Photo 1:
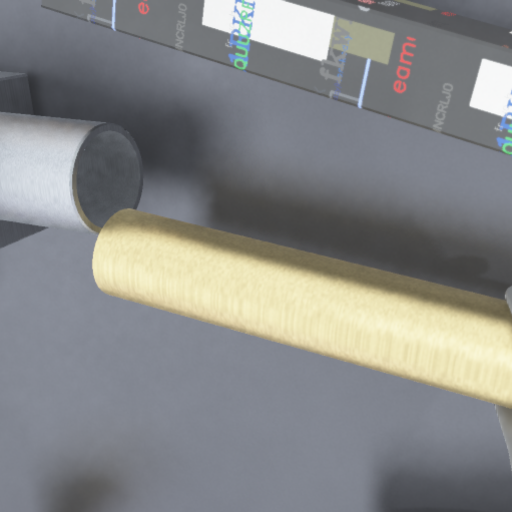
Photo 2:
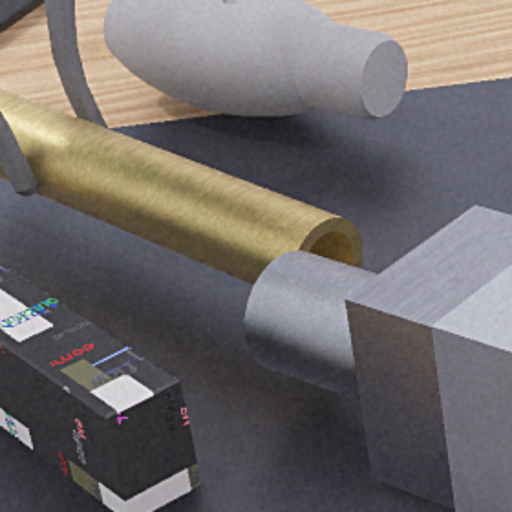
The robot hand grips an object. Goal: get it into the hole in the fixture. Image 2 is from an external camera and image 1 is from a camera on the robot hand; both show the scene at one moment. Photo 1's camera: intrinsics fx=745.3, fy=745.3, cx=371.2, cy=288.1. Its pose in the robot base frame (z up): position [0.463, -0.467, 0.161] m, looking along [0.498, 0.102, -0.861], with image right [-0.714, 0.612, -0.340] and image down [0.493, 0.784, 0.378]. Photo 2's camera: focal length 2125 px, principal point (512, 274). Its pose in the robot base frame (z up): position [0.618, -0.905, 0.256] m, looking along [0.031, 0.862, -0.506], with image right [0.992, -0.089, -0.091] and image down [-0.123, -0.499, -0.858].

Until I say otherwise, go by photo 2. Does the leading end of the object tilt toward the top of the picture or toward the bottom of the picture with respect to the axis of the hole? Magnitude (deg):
Down, 3.3°
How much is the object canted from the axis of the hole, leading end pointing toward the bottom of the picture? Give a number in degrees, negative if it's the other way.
3.3
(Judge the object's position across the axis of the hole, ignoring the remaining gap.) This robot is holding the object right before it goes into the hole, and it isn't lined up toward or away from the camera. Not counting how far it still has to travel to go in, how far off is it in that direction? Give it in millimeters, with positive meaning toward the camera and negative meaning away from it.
-12.2 mm
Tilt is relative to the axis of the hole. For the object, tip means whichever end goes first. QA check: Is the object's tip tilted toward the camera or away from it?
The tip is tilted 4.3° toward the camera.
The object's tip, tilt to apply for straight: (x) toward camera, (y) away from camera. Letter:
y
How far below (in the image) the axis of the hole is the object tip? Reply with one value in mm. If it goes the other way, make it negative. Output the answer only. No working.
-12.4
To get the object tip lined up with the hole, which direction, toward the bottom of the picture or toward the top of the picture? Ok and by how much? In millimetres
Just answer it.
Down, 12.4 mm
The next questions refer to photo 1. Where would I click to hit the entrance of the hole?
(110, 180)
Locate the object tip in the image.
(122, 252)
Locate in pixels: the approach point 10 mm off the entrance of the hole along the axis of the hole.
(146, 184)
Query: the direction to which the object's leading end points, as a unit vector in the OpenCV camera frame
[-0.94, -0.24, 0.26]
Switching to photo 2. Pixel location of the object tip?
(328, 264)
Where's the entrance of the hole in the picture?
(285, 309)
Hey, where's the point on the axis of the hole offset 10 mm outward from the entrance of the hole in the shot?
(251, 298)
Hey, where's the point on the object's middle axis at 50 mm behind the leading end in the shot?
(183, 206)
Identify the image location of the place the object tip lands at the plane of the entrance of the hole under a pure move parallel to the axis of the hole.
(335, 266)
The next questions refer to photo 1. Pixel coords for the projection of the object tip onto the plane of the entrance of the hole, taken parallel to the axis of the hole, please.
(114, 250)
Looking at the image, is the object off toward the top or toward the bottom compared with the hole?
It's off toward the bottom of the image.
